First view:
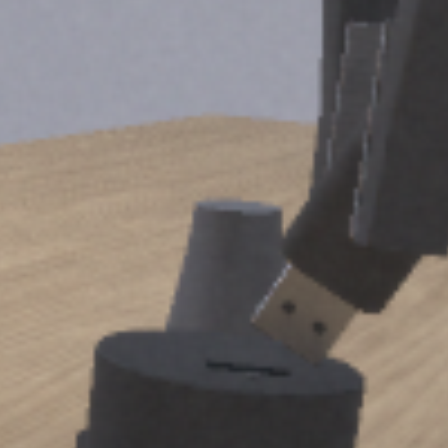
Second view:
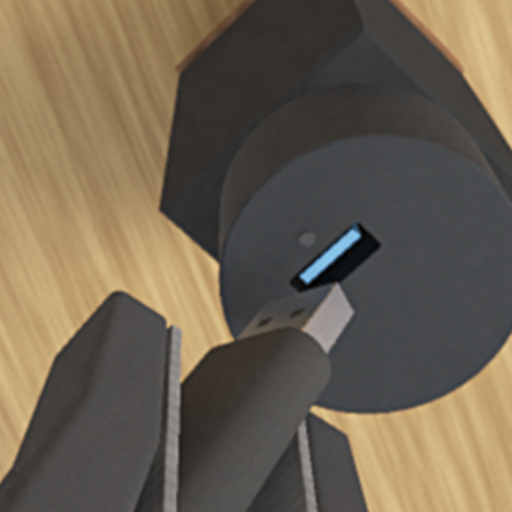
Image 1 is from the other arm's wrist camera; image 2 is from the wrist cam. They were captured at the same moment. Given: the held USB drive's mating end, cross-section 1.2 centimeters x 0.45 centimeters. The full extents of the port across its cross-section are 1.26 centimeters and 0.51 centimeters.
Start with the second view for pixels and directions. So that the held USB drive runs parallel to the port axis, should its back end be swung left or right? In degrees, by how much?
right, 29 deg
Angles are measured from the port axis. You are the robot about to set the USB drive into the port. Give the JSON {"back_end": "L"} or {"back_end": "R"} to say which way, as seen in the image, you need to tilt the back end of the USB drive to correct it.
{"back_end": "R"}
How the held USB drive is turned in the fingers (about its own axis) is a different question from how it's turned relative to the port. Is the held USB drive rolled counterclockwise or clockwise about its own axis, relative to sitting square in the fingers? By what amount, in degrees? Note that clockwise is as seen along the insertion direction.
clockwise, 14 deg
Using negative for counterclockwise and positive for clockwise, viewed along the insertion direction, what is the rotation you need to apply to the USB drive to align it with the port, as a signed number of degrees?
-12°
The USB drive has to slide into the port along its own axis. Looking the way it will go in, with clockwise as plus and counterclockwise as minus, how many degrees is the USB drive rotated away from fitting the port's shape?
+12°
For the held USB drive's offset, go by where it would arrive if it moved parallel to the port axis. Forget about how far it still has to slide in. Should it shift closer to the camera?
Yes
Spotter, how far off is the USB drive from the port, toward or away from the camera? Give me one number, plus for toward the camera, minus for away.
-2.5 mm
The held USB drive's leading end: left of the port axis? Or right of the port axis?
left
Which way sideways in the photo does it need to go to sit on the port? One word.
right
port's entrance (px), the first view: (248, 369)
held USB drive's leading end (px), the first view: (285, 340)
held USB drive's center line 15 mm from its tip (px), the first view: (340, 263)
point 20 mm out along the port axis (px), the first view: (266, 236)
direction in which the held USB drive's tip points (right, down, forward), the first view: [-0.53, 0.71, 0.46]
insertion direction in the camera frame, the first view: [-0.14, 0.95, 0.28]
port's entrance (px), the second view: (335, 263)
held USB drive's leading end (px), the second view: (309, 307)
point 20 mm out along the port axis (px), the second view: (353, 359)
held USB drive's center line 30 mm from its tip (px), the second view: (186, 472)
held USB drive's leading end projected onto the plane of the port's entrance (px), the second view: (306, 285)
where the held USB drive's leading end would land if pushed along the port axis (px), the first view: (281, 373)
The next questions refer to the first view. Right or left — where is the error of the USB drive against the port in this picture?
Right
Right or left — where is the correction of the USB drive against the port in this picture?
Left
